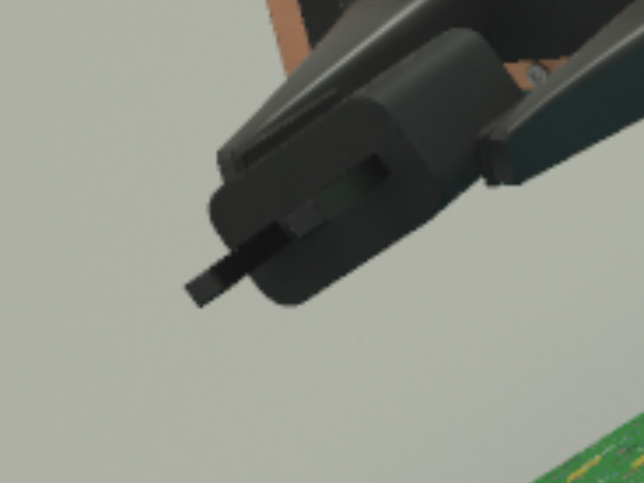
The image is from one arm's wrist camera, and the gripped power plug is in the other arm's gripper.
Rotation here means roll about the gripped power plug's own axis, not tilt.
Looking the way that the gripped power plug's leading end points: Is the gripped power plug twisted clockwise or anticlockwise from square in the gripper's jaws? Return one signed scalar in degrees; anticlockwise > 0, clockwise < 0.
-26

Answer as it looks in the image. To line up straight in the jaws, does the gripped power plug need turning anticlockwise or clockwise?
clockwise

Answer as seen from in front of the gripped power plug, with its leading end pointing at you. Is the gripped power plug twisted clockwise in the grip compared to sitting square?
no

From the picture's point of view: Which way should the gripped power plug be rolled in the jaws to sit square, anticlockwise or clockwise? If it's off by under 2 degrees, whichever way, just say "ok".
clockwise
